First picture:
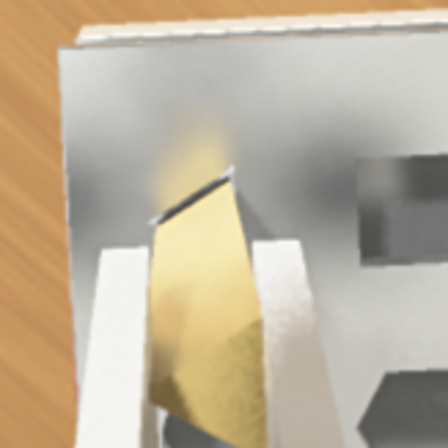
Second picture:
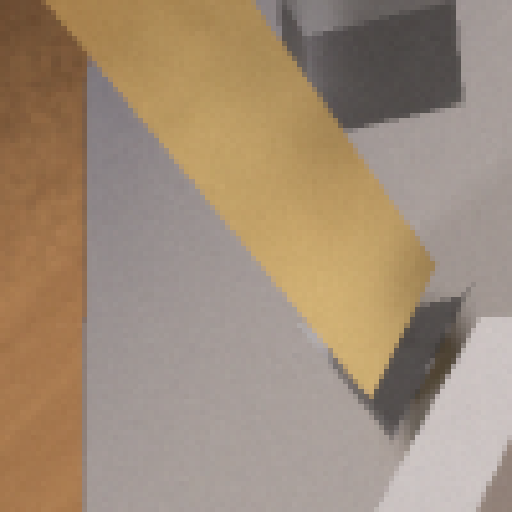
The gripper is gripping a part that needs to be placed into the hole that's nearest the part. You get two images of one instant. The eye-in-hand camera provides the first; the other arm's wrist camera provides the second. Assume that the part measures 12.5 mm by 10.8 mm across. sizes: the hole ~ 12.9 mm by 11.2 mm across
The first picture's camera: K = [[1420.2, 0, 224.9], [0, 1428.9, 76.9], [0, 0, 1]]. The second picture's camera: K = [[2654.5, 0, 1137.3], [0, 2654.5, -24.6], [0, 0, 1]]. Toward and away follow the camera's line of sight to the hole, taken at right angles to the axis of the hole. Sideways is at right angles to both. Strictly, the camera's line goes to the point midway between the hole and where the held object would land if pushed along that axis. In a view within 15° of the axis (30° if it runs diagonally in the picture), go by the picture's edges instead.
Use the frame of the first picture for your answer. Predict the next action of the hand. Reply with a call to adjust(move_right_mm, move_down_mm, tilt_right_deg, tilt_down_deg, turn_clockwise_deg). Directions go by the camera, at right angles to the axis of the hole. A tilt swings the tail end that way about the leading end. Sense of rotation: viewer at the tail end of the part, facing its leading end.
adjust(0.0, 0.1, 0, 0, 0)
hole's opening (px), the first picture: [206, 220]
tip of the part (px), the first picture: [206, 226]
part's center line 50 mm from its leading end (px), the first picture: [214, 302]
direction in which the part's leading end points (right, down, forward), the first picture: [-0.03, -0.06, 1.00]
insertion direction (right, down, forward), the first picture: [-0.03, -0.06, 1.00]
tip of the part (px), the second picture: [365, 320]
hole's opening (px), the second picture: [387, 348]
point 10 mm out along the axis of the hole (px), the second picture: [347, 295]
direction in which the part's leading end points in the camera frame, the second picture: [0.10, 0.54, 0.83]
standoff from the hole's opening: 5.3 mm
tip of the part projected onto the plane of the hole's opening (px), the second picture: [387, 348]
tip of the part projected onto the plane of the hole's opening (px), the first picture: [206, 220]
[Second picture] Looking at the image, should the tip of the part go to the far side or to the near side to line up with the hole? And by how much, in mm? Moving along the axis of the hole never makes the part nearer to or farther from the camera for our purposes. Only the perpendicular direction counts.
near side, 0.1 mm
